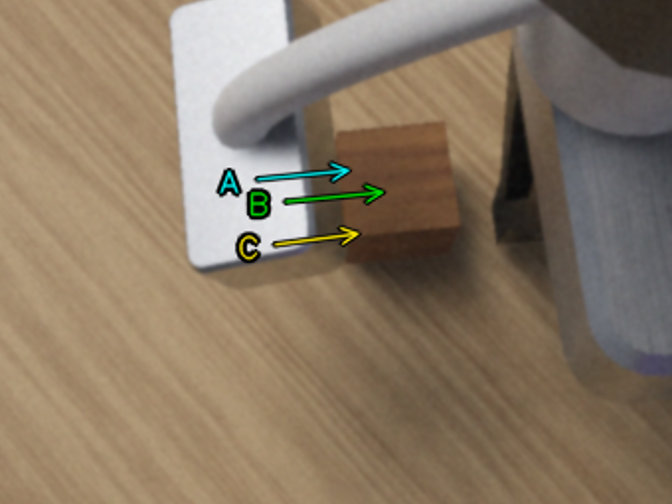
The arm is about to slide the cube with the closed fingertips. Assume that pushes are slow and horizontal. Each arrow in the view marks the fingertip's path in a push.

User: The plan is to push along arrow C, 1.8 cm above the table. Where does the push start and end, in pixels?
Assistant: From [275, 244] to [357, 234]

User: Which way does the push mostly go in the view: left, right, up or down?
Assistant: right

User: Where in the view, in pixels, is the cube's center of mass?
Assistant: [394, 194]

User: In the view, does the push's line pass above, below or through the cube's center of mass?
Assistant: Below it

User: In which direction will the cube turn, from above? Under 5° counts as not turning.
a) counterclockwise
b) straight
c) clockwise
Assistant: a
